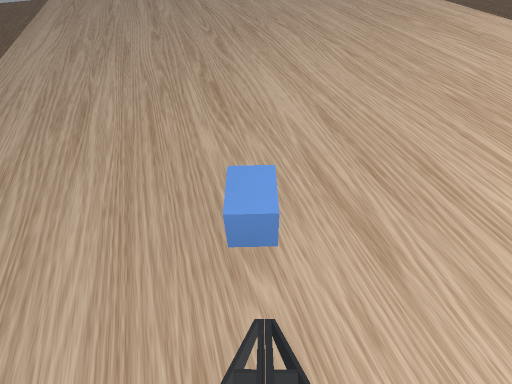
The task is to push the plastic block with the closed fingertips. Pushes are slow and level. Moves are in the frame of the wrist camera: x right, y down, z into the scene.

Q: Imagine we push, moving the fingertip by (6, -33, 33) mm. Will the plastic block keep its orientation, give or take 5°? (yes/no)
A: no

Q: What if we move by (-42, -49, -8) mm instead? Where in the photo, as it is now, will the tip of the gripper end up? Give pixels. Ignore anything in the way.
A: (149, 201)
